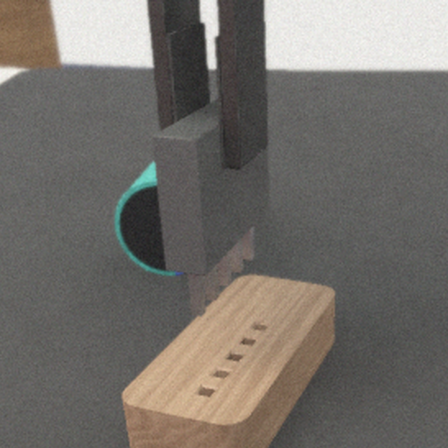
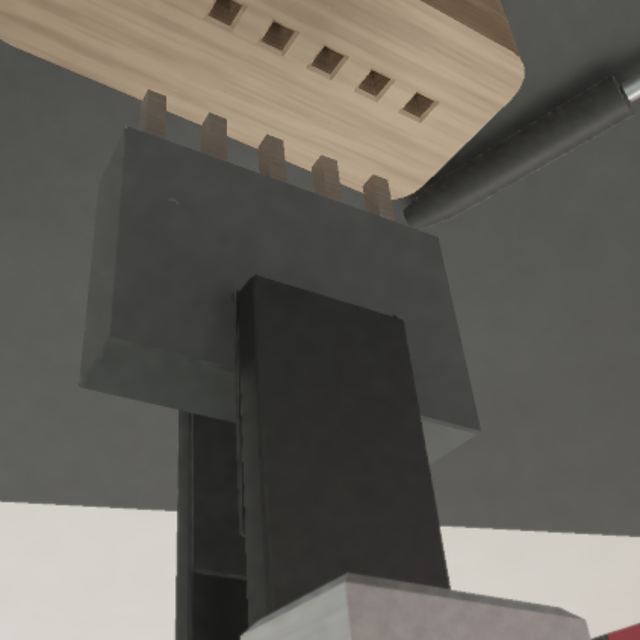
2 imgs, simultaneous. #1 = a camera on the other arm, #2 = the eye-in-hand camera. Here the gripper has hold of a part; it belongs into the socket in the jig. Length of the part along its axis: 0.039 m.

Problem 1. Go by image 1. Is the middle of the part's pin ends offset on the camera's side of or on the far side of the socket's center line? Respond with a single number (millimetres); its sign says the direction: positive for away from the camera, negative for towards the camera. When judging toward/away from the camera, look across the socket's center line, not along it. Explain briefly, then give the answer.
Image 1: leading end at (225, 283), socket at (234, 356)
Image 2: leading end at (270, 143), socket at (327, 62)
Let g be the gap along the axis, d the offset away from image 1's camera, and s the offset to the right in image 1
s ≈ -1.3 mm
In image 1 it looks 17.4 mm out along the axis: 0.86 g + 0.51 d = 17.4
In image 2 it looks -8.4 mm across the axis (right is positive): -0.96 d + 0.28 s = -8.4
Solving: g = 15.3 mm, d = 8.4 mm
Final answer: 8.4
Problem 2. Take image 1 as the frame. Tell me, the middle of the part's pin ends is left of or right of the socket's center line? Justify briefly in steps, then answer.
Leading end at (225, 283), socket at (234, 356)
Gap along the axis ≈ 15.2 mm
Pushed straight in, it lands at (228, 339)
Its miss has a component of 5.1 px left
Scale that way ≈ 4.09 px/mm
Offset = 5.1 / 4.09 = 1.2 mm
Final answer: Left
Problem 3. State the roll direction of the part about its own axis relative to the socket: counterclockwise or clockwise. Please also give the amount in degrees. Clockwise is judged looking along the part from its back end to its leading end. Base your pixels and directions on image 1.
3 degrees counterclockwise
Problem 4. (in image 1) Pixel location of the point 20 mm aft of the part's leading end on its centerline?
(220, 202)
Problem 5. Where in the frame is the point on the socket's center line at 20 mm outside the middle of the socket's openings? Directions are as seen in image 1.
(230, 279)
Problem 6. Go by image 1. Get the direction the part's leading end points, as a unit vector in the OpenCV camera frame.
[-0.01, 0.84, 0.55]
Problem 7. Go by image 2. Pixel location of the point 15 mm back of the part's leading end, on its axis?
(276, 231)
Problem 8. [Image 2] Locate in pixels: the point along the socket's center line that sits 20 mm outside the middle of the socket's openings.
(341, 164)
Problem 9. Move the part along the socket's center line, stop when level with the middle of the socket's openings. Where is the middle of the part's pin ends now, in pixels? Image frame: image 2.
(265, 68)
